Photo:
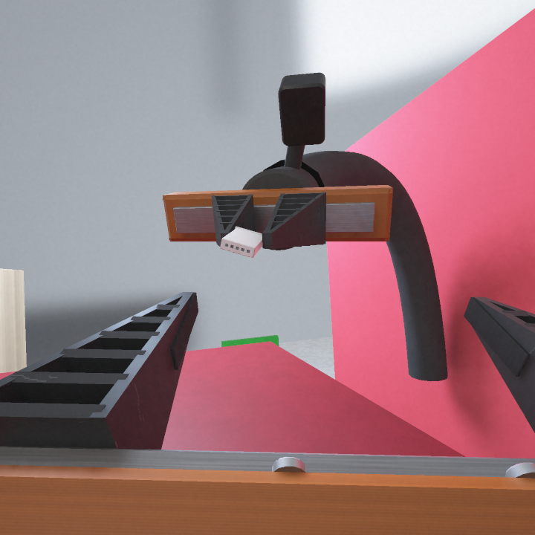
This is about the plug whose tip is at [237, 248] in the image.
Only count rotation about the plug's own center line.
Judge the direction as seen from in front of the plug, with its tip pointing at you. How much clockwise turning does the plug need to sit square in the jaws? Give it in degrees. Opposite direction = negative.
-16
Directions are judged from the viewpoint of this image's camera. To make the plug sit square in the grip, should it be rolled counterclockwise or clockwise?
counterclockwise
